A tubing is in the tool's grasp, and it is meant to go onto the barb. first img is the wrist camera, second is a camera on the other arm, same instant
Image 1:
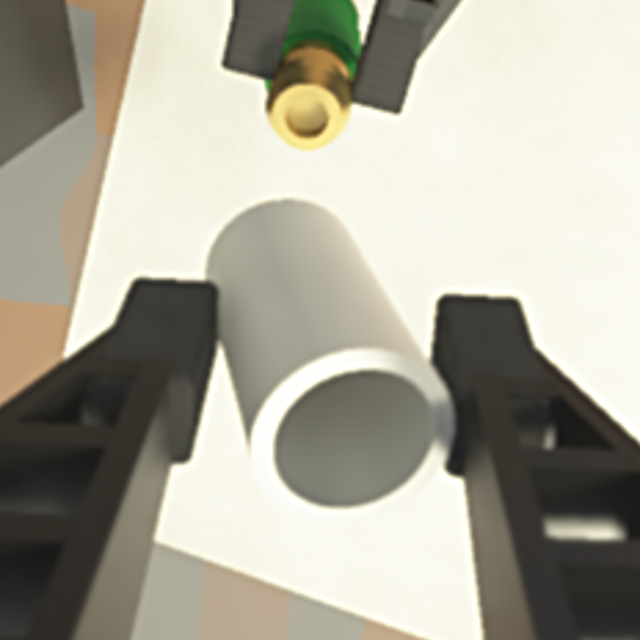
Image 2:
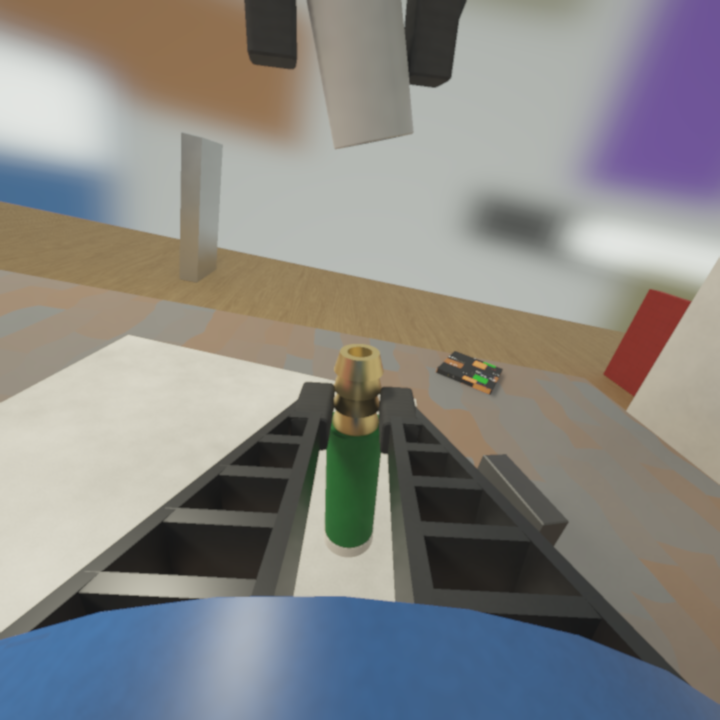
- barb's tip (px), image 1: [306, 118]
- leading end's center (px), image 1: [282, 269]
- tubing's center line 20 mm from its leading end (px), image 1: [314, 345]
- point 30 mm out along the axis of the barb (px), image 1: [298, 178]
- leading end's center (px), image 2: [373, 141]
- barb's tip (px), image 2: [360, 351]
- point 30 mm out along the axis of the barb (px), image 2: [366, 251]
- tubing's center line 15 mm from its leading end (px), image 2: [363, 65]
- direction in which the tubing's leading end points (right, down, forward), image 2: [0.17, 0.85, 0.49]
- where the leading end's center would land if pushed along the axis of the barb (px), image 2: [360, 348]
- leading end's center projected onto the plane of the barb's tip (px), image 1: [302, 132]

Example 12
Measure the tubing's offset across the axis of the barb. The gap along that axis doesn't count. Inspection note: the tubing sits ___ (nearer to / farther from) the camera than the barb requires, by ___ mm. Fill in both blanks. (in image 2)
Farther from, 2.8 mm

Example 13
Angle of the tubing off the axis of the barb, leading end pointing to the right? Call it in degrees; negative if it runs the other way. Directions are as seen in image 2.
14

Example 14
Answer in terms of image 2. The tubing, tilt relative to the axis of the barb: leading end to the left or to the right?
right

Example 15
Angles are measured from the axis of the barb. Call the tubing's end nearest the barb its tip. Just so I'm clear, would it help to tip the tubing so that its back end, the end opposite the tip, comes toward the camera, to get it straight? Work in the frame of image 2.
No

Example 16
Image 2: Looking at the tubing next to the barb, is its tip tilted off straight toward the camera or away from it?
Its tip is tilted off away from the camera.
